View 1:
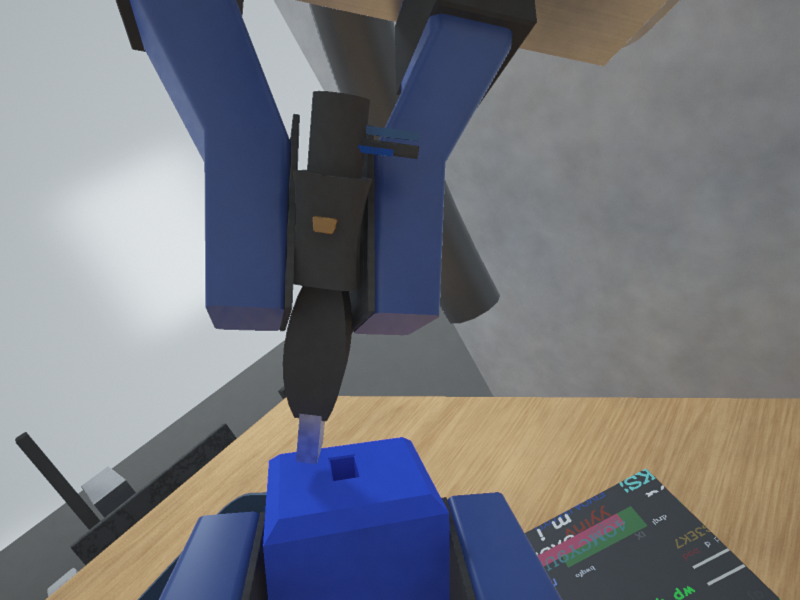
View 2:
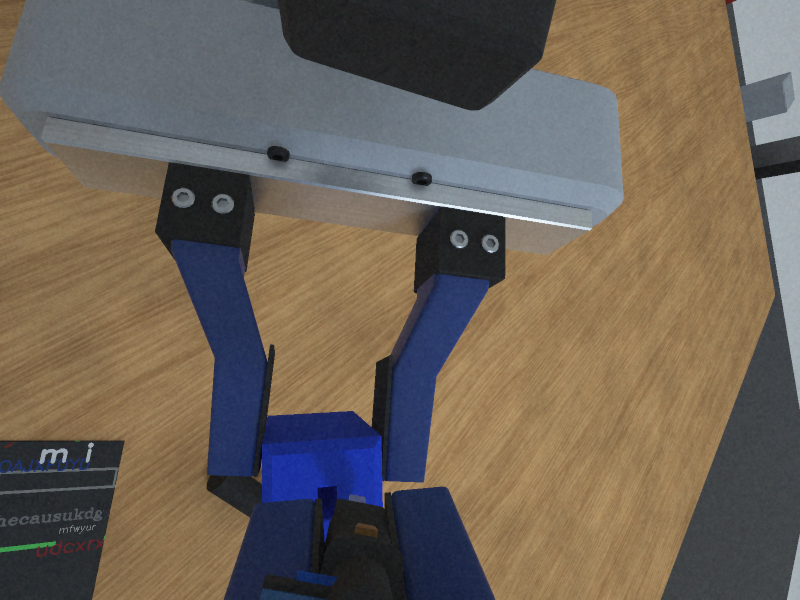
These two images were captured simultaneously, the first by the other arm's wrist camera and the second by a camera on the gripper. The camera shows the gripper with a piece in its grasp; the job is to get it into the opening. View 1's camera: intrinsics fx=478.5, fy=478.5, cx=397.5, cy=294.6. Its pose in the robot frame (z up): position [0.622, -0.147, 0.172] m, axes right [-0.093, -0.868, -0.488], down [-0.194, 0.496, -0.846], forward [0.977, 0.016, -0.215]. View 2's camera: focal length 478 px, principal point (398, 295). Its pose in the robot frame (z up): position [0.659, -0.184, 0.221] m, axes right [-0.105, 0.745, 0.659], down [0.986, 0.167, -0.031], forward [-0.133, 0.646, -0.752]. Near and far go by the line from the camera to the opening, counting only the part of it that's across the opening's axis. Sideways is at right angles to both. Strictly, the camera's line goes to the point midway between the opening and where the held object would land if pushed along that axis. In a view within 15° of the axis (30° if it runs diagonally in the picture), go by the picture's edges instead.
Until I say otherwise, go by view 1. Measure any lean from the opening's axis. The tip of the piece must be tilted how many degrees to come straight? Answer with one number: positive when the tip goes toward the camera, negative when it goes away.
+5.9°

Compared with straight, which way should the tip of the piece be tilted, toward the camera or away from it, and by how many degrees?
Toward the camera, 5.9°

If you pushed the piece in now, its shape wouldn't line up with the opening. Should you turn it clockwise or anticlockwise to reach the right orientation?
Turn it anticlockwise.

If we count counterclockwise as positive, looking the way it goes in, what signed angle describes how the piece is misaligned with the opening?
-13.5°

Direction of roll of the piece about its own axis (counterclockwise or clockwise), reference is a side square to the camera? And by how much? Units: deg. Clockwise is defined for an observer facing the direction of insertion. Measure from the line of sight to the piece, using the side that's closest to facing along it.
clockwise, 7.8°

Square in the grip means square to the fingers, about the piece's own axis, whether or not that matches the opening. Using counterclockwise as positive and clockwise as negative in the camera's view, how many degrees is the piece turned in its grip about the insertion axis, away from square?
-14.9°

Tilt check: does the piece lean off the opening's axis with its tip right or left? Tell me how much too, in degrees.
left, 8.1°

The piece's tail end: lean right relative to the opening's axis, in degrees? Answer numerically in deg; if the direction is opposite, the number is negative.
+8.1

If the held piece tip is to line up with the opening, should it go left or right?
right

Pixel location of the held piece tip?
(309, 452)

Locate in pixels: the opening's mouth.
(344, 467)

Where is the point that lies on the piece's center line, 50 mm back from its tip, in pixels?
(341, 101)

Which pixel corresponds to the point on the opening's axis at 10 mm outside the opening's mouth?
(340, 405)

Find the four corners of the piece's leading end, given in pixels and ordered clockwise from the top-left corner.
(303, 441), (322, 444), (316, 465), (295, 462)

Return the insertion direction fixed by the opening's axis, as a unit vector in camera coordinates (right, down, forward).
[0.03, 0.98, 0.20]

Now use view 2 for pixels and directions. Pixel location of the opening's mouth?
(327, 503)

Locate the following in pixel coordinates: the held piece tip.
(354, 509)

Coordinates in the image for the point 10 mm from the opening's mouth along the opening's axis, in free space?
(332, 520)

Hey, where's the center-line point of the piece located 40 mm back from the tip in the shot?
(358, 587)

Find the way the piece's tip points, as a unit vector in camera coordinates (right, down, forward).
[-0.10, 0.21, 0.97]

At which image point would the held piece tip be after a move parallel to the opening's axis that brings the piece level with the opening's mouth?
(352, 505)

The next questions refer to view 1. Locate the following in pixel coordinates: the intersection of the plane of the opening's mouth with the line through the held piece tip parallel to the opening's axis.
(310, 468)
